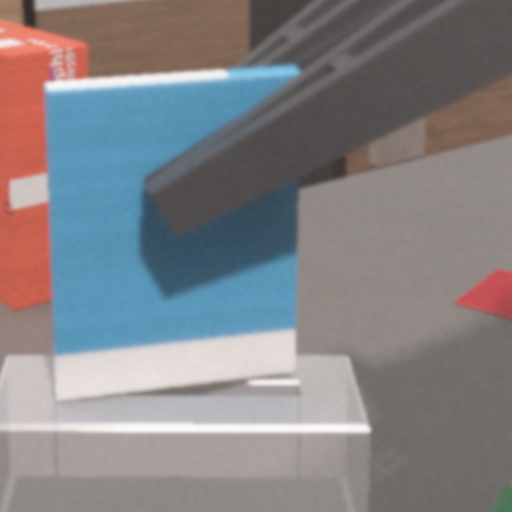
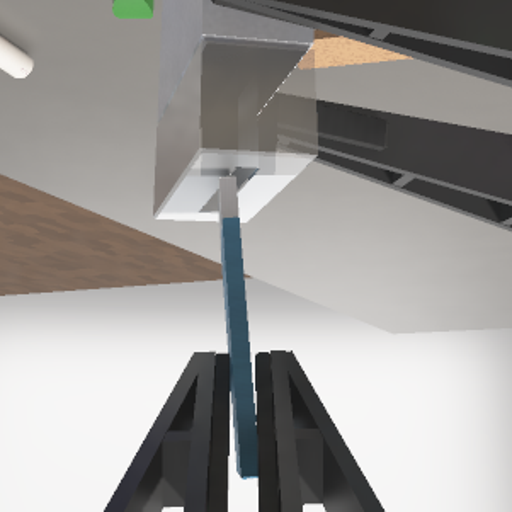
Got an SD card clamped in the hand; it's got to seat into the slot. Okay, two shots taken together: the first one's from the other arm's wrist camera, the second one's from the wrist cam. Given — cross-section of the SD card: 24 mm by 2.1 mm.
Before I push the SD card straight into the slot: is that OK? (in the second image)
No. Tilt the SD card's tail end 5° left, pivoting on its leading end. Twist it 12° clockwise, as seen from its tail end. Then slide it straight in.
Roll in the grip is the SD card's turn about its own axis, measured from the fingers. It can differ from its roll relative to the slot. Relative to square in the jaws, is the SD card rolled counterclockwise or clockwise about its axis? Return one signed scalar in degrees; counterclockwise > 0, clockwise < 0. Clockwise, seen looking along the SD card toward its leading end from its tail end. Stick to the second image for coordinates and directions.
-1
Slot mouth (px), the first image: (176, 388)
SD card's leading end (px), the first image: (176, 381)
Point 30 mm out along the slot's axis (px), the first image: (176, 96)
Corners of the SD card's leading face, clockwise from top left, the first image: (55, 389), (288, 361), (294, 373), (57, 401)
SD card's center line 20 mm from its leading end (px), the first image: (175, 196)
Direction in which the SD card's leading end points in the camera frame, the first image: [0.01, 0.97, 0.25]
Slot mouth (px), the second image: (227, 192)
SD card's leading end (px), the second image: (226, 197)
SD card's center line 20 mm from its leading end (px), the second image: (239, 362)
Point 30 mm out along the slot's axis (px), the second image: (225, 450)
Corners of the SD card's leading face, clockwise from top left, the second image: (218, 176), (235, 175), (232, 215), (218, 216)
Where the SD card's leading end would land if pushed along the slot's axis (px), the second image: (226, 192)
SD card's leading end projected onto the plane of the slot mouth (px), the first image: (176, 387)
